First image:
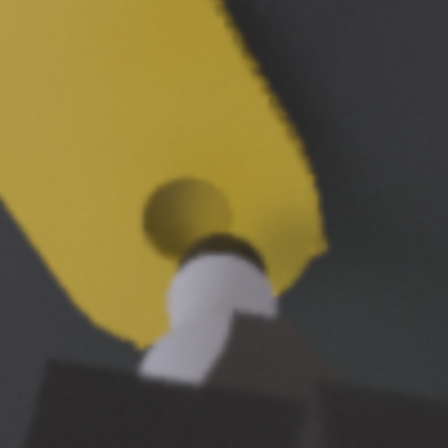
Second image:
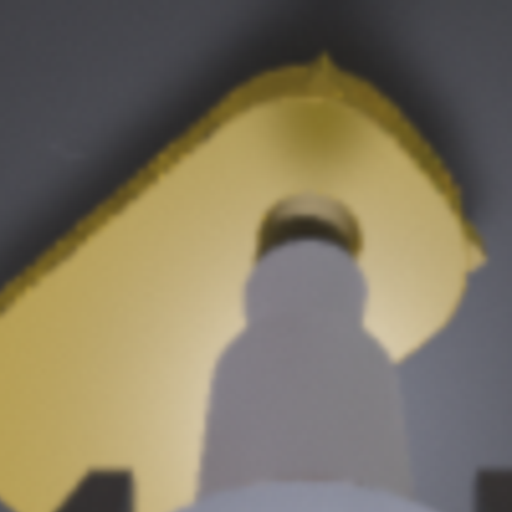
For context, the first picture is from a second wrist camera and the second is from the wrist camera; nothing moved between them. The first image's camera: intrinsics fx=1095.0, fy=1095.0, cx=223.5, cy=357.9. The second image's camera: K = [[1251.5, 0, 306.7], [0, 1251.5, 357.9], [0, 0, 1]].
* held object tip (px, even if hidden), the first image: (221, 271)
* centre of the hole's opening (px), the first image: (188, 222)
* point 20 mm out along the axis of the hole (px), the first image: (185, 272)
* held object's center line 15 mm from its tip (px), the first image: (221, 322)
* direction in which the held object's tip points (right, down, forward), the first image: [0.00, -0.49, 0.87]
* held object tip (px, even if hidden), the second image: (304, 259)
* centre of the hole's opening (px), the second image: (309, 241)
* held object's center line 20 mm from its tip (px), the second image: (304, 339)
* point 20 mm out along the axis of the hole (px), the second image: (301, 310)
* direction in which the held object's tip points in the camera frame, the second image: [0.00, -0.49, 0.87]
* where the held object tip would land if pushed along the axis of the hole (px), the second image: (311, 205)
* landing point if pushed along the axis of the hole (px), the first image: (221, 229)

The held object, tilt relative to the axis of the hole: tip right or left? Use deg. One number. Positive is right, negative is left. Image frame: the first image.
0

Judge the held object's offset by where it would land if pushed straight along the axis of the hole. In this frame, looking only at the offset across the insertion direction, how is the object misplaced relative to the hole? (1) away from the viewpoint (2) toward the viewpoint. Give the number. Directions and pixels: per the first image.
1

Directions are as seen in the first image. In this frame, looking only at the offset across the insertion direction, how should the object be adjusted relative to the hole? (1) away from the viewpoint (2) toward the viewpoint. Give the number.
2

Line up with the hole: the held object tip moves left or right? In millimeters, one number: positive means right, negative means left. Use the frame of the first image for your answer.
-5.0

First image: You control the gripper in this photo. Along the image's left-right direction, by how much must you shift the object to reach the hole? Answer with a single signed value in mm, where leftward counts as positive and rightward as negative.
+5.0 mm

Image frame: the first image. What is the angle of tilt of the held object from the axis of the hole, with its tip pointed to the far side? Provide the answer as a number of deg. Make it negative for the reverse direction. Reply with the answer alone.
-3

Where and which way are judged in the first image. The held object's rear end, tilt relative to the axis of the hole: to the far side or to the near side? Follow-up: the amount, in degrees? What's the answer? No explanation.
3 deg to the far side

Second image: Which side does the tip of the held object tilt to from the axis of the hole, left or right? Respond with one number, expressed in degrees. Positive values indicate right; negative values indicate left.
-3
